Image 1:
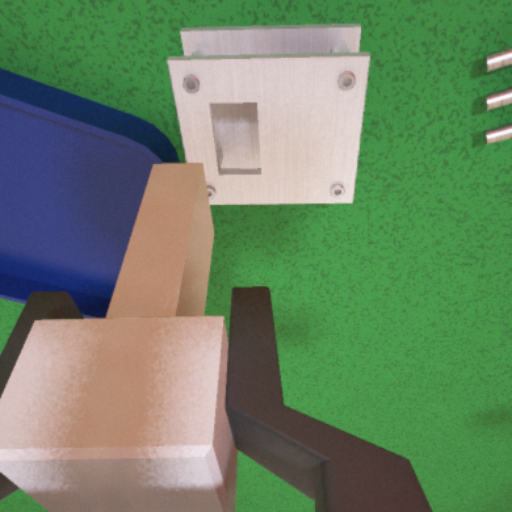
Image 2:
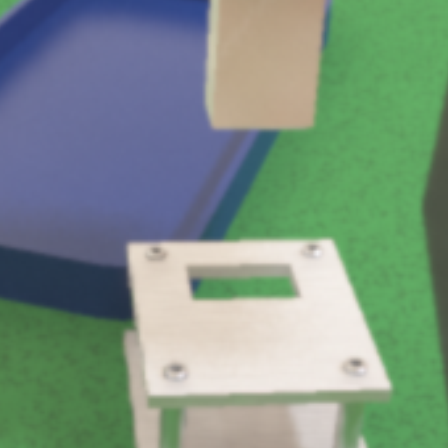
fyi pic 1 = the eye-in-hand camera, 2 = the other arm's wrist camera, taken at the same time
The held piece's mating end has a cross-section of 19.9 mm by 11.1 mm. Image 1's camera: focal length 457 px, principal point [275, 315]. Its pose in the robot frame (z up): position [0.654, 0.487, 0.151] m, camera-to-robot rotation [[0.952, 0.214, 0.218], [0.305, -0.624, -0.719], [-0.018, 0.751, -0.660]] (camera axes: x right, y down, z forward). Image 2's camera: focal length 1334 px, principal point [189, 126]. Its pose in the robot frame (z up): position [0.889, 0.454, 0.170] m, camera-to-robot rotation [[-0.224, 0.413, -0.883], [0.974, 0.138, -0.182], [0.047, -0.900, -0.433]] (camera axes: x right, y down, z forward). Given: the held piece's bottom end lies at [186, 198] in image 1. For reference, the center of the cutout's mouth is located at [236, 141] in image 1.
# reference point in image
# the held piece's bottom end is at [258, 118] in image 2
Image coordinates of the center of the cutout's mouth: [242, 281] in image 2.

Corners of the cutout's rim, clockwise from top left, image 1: [209, 103], [257, 102], [261, 174], [218, 175]
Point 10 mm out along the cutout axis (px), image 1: [234, 159]
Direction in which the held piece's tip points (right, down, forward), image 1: [-0.01, -0.76, 0.65]
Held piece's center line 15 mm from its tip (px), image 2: [263, 49]
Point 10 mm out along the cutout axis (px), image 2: [245, 238]
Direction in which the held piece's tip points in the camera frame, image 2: [-0.04, 0.89, 0.46]
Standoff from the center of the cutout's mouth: 31.8 mm
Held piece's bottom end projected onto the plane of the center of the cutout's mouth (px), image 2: [247, 256]
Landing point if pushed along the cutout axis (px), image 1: [202, 133]

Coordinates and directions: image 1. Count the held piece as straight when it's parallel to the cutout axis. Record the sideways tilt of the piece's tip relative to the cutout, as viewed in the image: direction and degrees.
Left, 1.5°

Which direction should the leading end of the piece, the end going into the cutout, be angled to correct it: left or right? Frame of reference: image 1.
right

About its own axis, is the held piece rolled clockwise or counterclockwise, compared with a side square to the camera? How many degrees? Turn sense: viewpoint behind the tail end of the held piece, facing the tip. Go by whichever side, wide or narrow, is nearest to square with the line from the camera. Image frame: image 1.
19.3° counterclockwise

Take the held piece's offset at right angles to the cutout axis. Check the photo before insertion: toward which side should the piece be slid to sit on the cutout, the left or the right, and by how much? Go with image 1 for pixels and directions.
The right, 9.9 mm

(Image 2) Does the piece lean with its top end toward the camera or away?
toward
